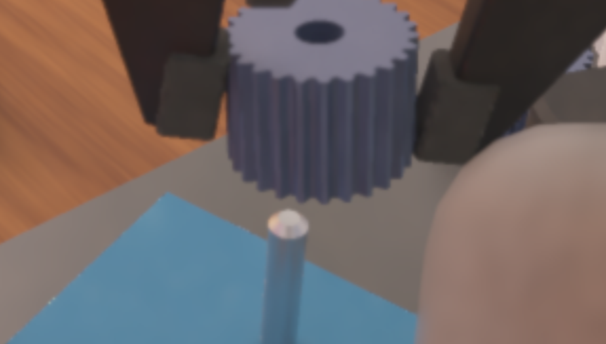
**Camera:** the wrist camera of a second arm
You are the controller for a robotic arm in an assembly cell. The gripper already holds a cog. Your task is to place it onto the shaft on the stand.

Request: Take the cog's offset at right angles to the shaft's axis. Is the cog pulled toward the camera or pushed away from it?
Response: pushed

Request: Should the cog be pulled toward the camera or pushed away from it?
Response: pulled

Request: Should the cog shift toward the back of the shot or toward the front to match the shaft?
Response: Toward the front

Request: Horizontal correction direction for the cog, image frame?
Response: left

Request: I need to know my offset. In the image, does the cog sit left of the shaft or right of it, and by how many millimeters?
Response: Right of it, 3 mm

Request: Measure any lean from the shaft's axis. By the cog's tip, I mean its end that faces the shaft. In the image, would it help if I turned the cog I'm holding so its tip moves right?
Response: No

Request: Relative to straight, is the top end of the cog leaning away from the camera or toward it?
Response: It leans 6.3 degrees away from the camera.

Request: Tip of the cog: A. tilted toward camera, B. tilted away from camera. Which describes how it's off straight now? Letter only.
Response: A

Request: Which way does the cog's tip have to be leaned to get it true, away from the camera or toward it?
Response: Away
